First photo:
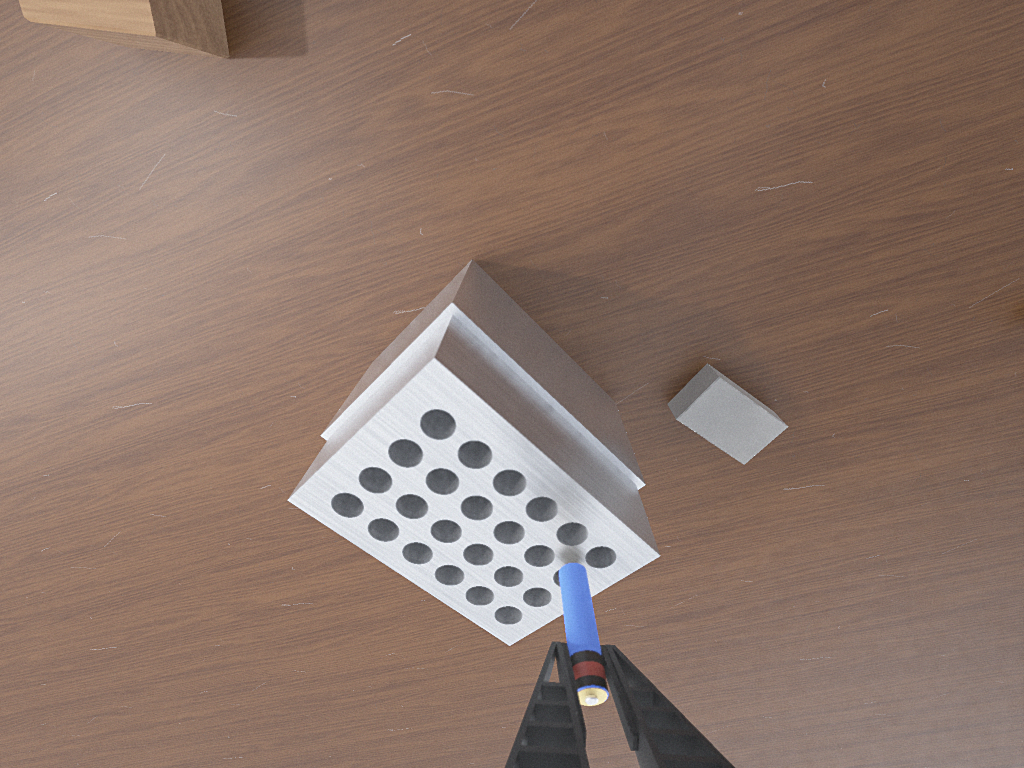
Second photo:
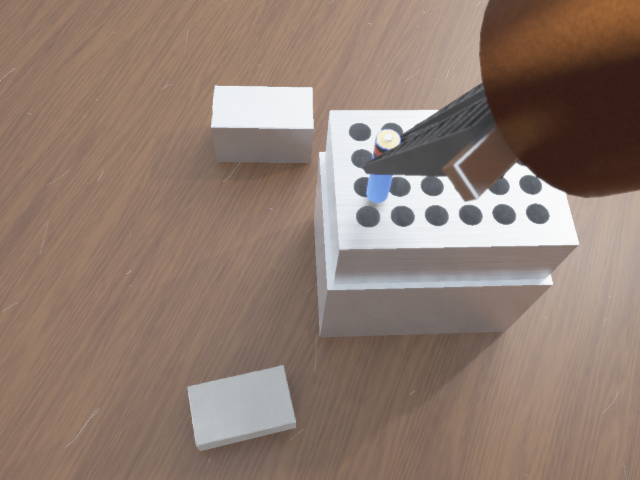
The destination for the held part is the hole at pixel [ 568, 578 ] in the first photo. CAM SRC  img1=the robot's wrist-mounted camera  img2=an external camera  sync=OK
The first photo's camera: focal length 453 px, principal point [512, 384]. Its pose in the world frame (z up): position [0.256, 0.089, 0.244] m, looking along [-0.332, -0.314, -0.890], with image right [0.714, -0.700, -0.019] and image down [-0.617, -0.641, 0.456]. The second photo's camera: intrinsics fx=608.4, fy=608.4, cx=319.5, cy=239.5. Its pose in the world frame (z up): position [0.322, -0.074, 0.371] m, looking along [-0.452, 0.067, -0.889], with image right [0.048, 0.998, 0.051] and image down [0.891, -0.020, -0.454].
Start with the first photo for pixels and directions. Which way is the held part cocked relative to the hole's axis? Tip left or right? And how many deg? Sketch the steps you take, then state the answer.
Tip at [572, 571]
30 mm back along its center line: [584, 649]
If it were straight, that would be at [581, 648]
The difference has a component of 2.3 px right
At about 3.13 px/mm, that's 2.3 / 3.13 = 0.7 mm
Its rear end leans asin(0.7 / 30) = 1° that way, so its tip points left
So: left, 1°
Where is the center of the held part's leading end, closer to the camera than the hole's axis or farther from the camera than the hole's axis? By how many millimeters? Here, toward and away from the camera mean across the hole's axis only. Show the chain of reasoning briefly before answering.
The first photo: tip at [572, 571], hole at [568, 578]
The second photo: tip at [377, 193], hole at [365, 187]
Let g be the gap along the axis, d the offset away from the first photo's camera, and s the offset to the right in the first photo
s ≈ 2.0 mm
In the first photo it looks -2.1 mm out along the axis: 0.77 g + 0.64 d = -2.1
In the second photo it looks 6.3 mm across the axis (right is positive): -0.93 d - 0.36 s = 6.3
Solving: g = 3.5 mm, d = -7.5 mm
So: closer, 7.5 mm
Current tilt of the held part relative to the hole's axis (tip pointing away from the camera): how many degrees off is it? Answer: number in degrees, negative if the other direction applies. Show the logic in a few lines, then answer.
If it were straight, the held part would be seen about 50° from end-on
It's seen about 51° from end-on
Its rear end leans 51 - 50 = 1° farther from the camera, so its tip points closer to the camera
So: -1
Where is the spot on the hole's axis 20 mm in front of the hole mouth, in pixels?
[573, 625]
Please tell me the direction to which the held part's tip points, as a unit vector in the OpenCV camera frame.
[-0.01, -0.48, 0.88]
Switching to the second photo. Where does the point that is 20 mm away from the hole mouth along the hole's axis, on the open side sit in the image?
[370, 163]
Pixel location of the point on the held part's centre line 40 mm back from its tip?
[387, 144]
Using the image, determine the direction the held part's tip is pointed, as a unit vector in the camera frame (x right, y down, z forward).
[-0.02, 0.45, 0.89]
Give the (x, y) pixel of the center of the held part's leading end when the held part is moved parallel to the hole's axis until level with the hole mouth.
[376, 197]
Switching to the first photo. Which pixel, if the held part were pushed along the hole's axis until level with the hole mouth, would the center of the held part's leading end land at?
[571, 564]
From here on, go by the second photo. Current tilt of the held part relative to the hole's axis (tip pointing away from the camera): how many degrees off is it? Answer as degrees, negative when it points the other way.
1
